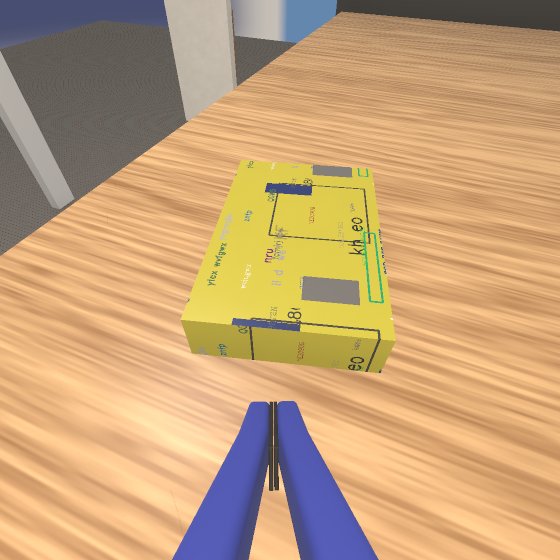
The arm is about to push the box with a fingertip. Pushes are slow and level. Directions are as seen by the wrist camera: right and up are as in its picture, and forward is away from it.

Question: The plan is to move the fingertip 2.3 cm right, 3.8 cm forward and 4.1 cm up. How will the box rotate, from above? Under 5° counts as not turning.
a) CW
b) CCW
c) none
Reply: b

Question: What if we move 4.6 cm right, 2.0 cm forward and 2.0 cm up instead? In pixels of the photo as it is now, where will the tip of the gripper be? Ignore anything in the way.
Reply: (384, 350)
